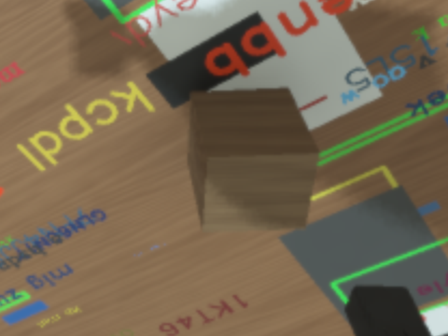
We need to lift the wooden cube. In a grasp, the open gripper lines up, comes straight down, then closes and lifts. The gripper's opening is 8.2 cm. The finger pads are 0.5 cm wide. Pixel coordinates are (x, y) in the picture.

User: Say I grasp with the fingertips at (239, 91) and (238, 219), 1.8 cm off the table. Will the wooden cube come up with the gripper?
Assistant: Yes.
